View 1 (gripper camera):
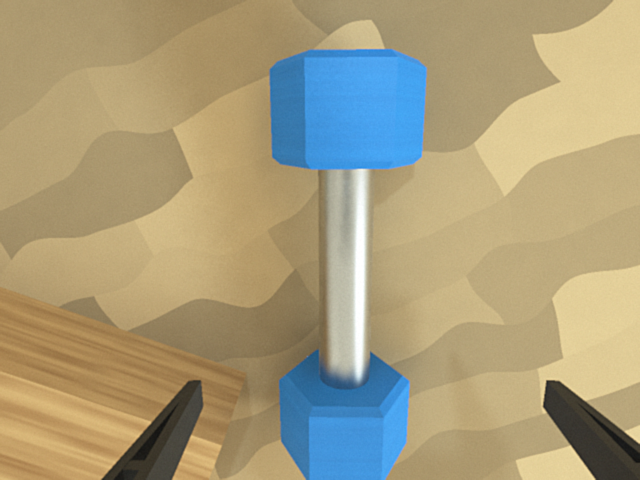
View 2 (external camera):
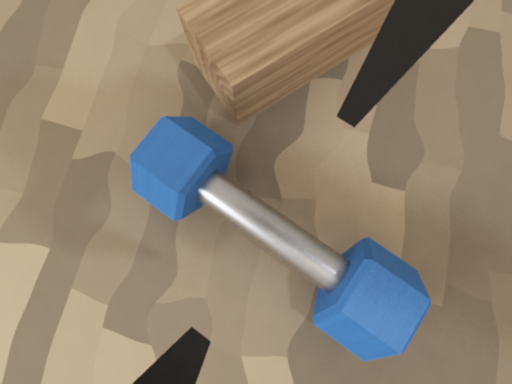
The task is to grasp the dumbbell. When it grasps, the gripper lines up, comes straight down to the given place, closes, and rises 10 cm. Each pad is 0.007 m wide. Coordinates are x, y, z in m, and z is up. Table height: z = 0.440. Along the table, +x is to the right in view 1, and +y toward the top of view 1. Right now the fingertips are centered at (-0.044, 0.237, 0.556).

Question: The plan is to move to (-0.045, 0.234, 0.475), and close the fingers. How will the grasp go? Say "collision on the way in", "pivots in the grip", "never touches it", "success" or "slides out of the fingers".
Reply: slides out of the fingers

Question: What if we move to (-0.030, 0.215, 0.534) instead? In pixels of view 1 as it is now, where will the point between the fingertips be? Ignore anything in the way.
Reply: (406, 414)

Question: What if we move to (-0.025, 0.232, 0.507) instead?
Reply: (409, 325)

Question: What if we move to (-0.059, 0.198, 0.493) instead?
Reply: (318, 383)
